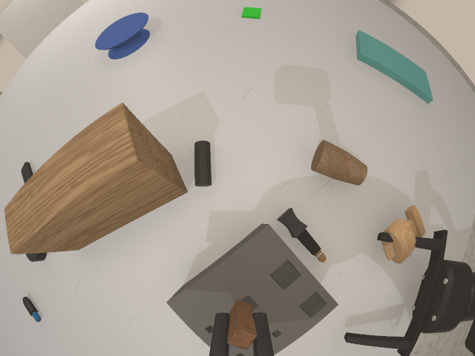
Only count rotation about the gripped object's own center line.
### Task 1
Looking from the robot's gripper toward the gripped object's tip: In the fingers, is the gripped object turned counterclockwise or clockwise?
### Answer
Clockwise
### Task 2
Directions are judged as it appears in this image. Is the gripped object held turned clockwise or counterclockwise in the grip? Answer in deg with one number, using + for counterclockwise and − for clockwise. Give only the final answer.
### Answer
-27.8
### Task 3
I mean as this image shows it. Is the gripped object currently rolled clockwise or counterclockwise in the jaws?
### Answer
Clockwise
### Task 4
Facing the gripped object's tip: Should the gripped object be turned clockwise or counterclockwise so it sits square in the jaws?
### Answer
Clockwise
